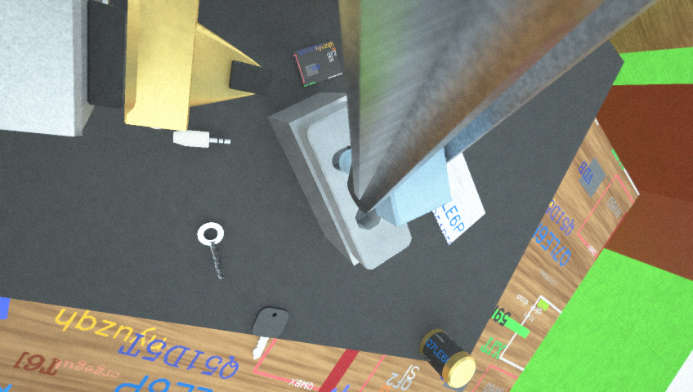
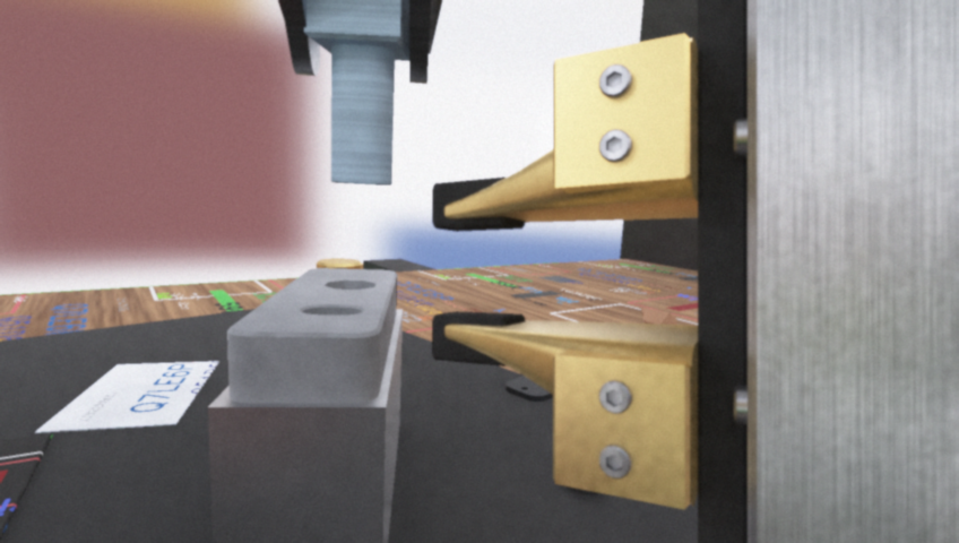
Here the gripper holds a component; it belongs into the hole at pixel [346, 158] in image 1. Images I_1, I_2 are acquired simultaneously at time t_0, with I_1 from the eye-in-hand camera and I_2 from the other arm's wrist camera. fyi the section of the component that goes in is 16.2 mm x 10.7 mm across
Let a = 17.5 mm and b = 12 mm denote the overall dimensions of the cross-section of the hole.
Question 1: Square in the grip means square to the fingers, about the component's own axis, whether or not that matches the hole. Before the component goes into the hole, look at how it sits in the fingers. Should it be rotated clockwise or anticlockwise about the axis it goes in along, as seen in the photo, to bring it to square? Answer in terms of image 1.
It should be rotated anticlockwise.
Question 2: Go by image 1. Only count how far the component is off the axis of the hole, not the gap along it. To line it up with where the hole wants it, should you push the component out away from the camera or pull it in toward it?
Push out
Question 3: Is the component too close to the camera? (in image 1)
Yes.
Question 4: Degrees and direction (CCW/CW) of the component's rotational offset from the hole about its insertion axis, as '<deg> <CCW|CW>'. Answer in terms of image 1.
7 CW
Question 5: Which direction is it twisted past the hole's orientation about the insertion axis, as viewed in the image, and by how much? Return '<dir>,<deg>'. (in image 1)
clockwise,7
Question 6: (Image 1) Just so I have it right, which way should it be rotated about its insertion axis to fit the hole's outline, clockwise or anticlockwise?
Anticlockwise
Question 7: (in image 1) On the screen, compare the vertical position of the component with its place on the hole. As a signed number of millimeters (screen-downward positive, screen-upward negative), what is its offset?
-1.2 mm
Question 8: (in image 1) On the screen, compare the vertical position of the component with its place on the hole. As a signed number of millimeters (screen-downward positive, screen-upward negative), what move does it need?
+1.2 mm
